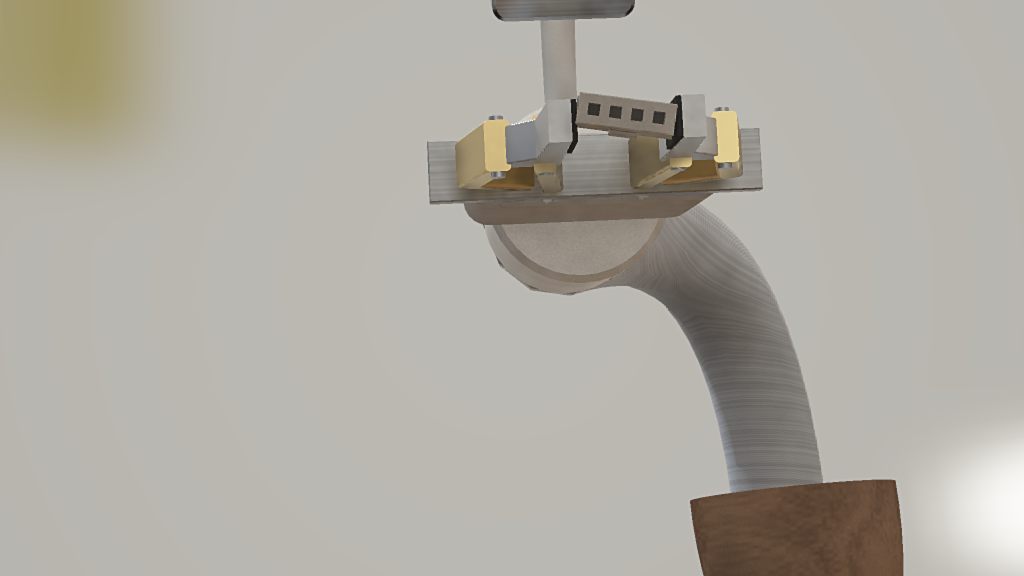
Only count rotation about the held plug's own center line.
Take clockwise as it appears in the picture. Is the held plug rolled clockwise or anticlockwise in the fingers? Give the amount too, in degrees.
clockwise, 10°
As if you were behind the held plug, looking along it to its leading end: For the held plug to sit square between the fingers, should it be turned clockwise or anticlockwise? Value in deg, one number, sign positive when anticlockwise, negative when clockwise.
-10
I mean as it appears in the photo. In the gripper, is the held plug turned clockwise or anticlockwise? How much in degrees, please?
clockwise, 10°
